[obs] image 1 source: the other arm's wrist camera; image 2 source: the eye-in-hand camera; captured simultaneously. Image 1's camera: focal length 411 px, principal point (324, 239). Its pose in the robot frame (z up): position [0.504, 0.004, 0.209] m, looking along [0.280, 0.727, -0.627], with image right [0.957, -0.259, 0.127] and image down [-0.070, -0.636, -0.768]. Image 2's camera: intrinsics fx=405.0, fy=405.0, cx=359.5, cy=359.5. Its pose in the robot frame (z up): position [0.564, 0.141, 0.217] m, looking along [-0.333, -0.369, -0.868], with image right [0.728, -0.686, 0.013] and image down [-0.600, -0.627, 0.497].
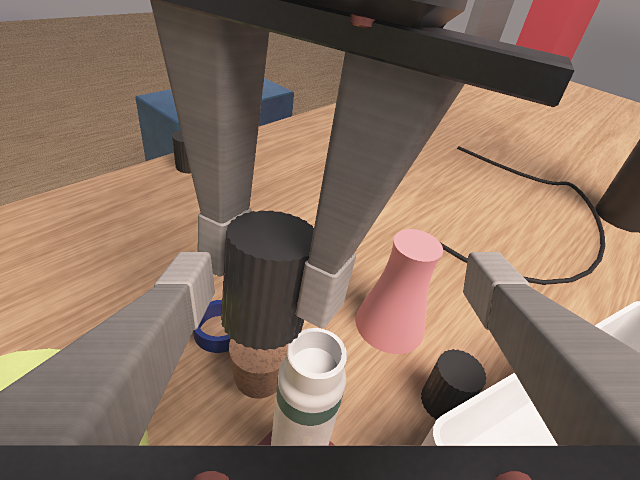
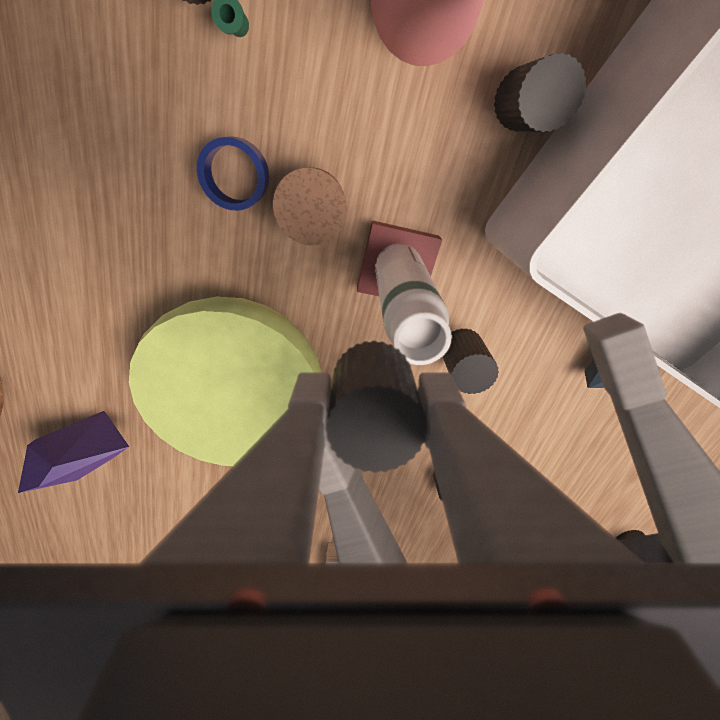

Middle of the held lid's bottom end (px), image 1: (262, 318)
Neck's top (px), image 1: (317, 351)
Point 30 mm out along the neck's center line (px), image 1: (329, 288)
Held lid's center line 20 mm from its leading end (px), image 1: (269, 268)
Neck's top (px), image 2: (422, 340)
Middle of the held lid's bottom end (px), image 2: (372, 377)
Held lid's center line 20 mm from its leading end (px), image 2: (374, 407)
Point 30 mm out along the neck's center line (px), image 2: (437, 389)
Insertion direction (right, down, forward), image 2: [-0.01, -0.50, 0.87]
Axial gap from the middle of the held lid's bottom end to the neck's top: 12.2 mm
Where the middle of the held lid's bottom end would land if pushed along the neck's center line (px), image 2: (371, 359)
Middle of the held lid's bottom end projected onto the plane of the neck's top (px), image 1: (261, 342)
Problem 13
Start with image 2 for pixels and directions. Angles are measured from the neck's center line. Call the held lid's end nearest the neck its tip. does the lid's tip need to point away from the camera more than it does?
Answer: no
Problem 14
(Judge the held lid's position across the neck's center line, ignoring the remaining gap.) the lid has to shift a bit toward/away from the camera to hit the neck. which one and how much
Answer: toward, 3.5 mm
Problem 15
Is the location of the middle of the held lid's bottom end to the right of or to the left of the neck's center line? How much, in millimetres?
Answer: 18.4 mm left
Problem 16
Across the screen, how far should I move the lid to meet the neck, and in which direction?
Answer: 18.4 mm to the right
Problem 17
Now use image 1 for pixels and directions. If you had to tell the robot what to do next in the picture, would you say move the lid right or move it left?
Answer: I'd say move it right.
